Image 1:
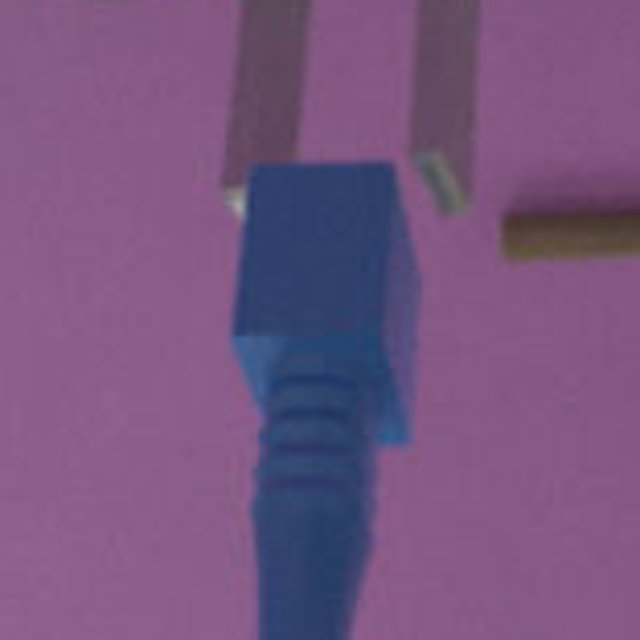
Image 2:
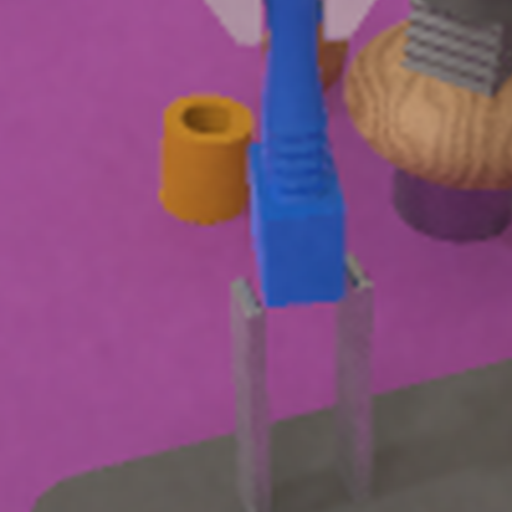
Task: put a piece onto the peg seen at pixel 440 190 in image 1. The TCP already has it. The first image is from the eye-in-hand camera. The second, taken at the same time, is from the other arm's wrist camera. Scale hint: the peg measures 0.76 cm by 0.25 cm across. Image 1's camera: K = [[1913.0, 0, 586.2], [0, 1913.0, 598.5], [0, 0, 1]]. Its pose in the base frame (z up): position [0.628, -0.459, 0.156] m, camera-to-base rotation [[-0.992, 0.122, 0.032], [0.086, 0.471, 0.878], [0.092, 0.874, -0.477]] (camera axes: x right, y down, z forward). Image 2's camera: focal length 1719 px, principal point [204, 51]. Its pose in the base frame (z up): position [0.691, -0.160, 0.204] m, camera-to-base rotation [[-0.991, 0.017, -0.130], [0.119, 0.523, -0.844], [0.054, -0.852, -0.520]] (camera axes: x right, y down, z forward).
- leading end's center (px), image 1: [339, 225]
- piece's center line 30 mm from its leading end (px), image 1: [309, 568]
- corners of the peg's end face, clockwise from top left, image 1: [418, 166], [433, 163], [461, 213], [446, 216]
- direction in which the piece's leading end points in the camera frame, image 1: [0.01, -0.90, 0.43]
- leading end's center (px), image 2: [298, 265]
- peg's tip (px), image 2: [354, 267]
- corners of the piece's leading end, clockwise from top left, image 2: [251, 231], [329, 223], [347, 301], [265, 309]
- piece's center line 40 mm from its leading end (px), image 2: [291, 23]
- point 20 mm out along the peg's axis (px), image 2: [354, 151]
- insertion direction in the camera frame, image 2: [0.04, 0.84, 0.55]
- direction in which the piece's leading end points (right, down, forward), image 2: [0.05, 0.82, 0.57]
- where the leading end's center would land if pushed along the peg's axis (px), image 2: [298, 277]
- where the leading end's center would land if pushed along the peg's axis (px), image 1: [341, 203]

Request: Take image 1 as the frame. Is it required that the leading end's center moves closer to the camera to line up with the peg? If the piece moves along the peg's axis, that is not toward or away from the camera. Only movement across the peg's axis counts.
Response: yes

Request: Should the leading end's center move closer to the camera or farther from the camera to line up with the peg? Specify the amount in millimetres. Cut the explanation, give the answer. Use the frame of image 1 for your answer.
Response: closer, 2.6 mm

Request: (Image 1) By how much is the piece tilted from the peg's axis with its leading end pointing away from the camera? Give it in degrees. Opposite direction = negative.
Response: -1.4

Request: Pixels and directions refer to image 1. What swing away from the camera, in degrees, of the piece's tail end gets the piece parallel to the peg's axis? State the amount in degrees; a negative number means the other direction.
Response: -1.4

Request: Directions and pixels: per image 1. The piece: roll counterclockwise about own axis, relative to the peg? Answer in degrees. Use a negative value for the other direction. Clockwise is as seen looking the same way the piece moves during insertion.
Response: -12.5

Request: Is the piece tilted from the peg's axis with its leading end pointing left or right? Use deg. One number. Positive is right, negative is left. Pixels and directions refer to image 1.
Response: 0.3

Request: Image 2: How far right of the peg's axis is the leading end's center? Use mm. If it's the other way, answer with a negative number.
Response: -7.7

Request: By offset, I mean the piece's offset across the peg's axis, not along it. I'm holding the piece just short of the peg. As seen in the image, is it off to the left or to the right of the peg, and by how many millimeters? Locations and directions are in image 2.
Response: To the left, 7.7 mm
